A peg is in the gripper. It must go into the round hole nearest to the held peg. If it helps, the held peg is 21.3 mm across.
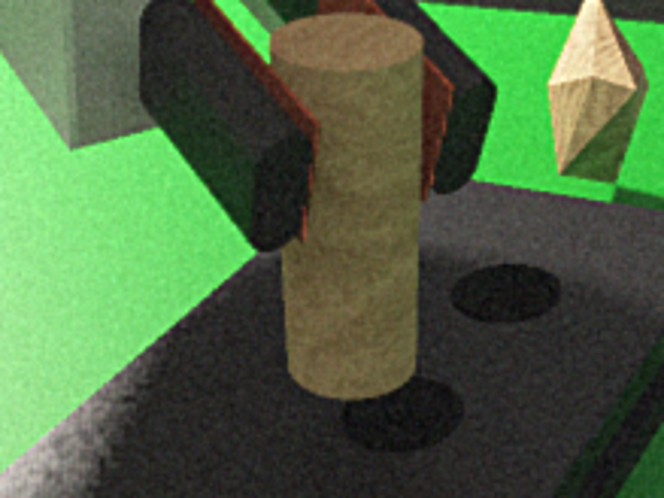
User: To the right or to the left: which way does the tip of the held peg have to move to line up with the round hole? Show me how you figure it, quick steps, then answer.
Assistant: Tip at [352, 361], round hole at [402, 413]
Gap along the axis ≈ 10.8 mm
Pushed straight in, it lands at [359, 413]
Its miss has a component of 41.8 px to the left
Scale that way ≈ 5.81 px/mm
Offset = 41.8 / 5.81 = 7.2 mm
So: right

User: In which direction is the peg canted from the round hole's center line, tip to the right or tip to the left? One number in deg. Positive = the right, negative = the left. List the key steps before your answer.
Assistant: Tip at [352, 361]
50 mm back along its center line: [346, 60]
If it were straight, that would be at [307, 63]
The difference has a component of 39.0 px to the right
At about 7.19 px/mm, that's 39.0 / 7.19 = 5.4 mm
Its rear end leans asin(5.4 / 50) = 6° that way, so its tip points to the left
So: -6
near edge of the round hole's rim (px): [408, 452]
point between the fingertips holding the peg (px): [376, 167]
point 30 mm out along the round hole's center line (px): [383, 258]
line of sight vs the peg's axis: 56°
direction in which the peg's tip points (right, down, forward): [-0.01, 0.74, 0.67]
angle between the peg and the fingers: 73°
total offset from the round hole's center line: 7.4 mm
